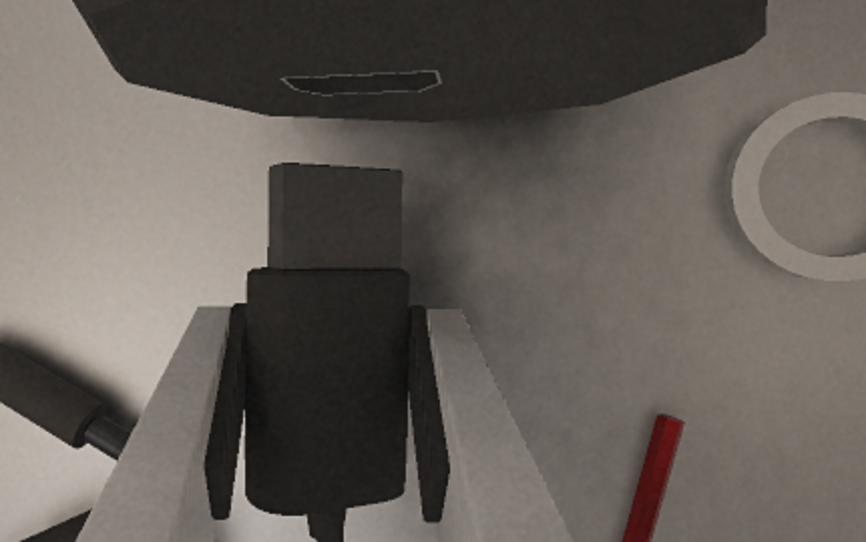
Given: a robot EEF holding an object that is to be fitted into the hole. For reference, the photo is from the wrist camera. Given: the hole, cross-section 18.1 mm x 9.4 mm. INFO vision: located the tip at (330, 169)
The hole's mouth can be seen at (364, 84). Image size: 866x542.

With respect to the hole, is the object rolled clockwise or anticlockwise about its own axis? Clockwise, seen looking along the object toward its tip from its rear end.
Clockwise
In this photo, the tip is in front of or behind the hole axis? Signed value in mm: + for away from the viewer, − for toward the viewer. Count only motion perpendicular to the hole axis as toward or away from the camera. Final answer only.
9.2
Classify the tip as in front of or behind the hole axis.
Behind
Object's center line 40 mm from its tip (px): (327, 458)
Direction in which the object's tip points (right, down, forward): [0.01, -1.00, -0.01]
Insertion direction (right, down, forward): [0.01, -1.00, -0.01]
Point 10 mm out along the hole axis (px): (363, 164)
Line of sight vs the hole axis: 77 degrees
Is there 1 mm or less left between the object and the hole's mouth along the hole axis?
No
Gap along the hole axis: 9.6 mm
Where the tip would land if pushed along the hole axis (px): (331, 99)
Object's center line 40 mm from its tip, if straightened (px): (327, 458)
